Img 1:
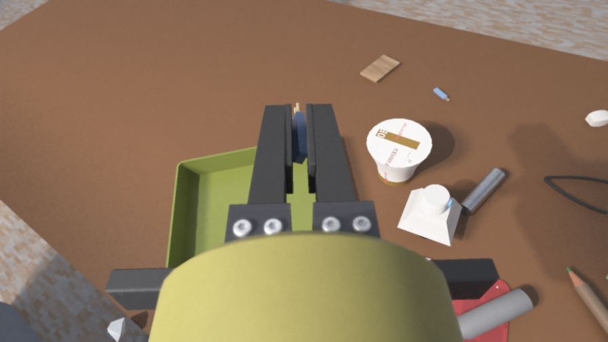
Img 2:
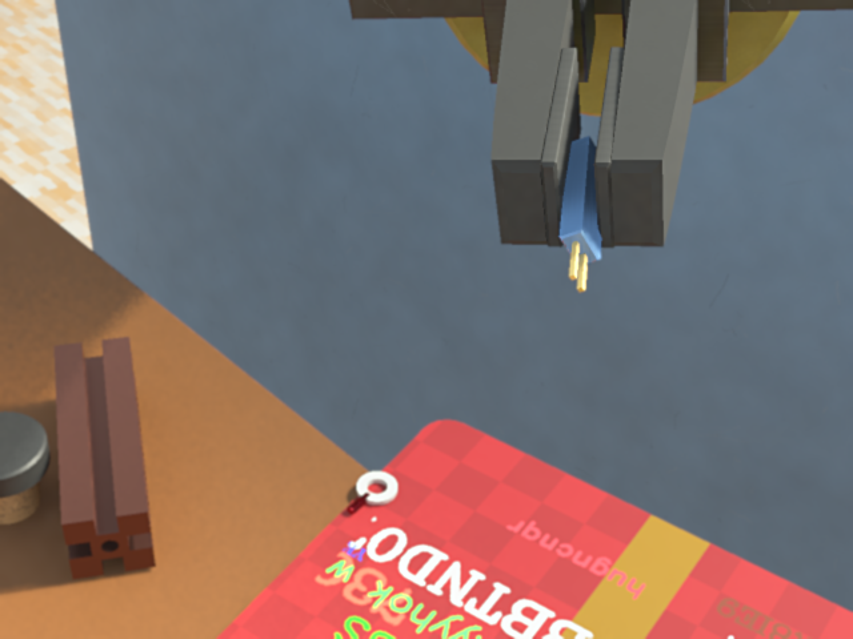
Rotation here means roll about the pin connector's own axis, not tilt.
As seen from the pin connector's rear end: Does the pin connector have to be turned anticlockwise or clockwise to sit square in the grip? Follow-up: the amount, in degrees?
anticlockwise, 22 degrees
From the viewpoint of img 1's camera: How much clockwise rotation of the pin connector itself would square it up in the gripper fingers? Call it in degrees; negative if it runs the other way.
-22
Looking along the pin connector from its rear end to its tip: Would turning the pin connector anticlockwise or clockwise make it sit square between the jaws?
anticlockwise
